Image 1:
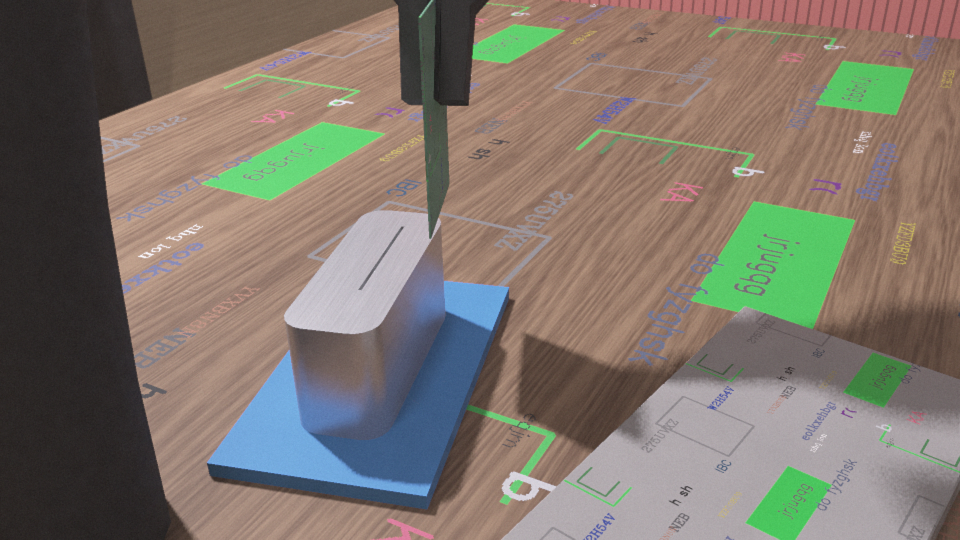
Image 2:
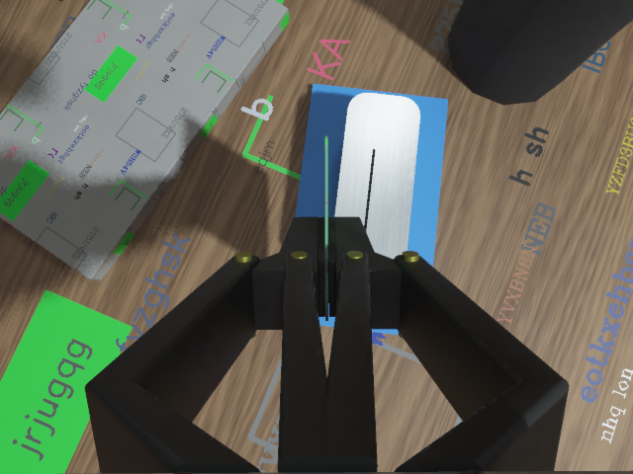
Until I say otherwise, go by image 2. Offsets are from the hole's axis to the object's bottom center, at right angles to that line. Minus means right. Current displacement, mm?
20 mm
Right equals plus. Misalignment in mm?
-20 mm
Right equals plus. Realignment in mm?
20 mm
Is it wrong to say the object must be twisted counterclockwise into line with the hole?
Yes
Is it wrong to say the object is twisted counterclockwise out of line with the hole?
No
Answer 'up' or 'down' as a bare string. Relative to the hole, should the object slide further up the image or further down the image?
up
